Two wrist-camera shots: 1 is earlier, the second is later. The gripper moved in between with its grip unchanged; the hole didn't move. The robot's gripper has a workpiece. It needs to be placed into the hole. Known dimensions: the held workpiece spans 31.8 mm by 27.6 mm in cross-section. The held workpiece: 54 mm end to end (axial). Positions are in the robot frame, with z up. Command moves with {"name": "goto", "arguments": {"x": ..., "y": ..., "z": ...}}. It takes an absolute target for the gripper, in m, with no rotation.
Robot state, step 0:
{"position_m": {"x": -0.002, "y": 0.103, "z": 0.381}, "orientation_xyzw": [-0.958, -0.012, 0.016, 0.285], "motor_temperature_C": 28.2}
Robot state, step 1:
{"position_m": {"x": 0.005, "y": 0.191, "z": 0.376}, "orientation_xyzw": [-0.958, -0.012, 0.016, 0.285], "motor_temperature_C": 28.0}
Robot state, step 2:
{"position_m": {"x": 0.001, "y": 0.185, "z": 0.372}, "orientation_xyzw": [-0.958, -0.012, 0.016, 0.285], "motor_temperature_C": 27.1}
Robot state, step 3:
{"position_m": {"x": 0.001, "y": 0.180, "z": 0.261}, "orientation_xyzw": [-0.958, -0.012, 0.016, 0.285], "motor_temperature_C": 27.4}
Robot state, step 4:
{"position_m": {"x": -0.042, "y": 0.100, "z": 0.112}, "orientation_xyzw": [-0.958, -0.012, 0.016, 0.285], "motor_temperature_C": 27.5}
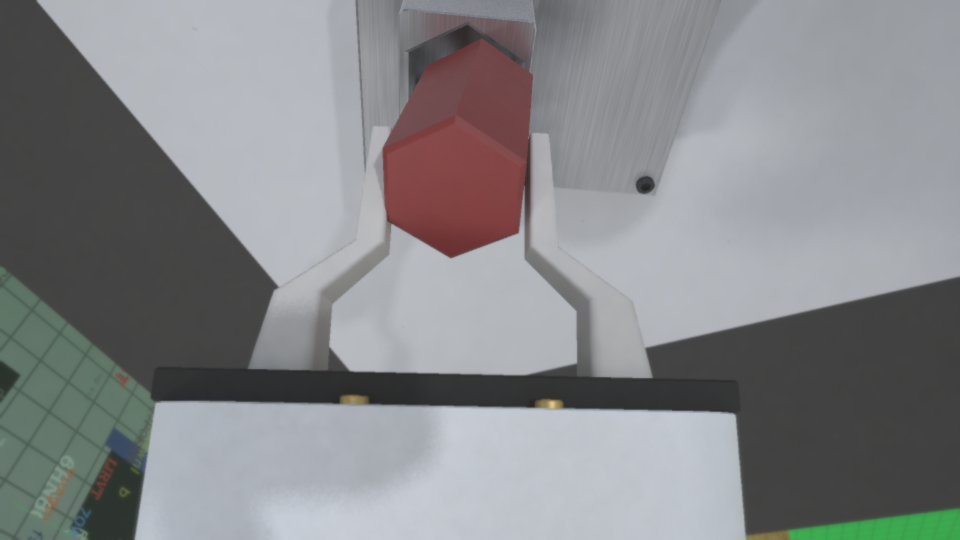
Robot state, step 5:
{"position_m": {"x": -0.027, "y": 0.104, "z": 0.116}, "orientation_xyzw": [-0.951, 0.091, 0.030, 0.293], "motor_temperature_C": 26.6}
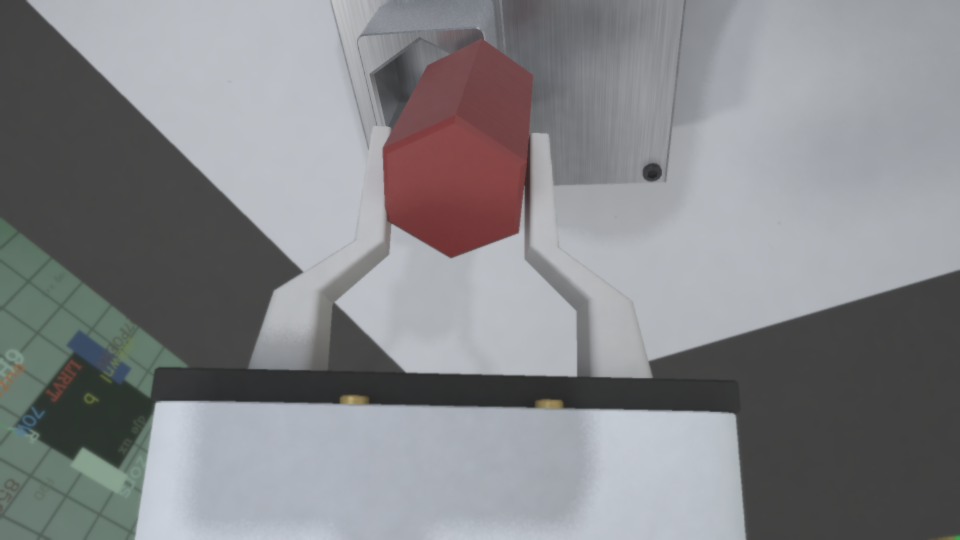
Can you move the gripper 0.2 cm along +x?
{"name": "goto", "arguments": {"x": -0.025, "y": 0.104, "z": 0.116}}
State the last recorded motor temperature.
26.6 C
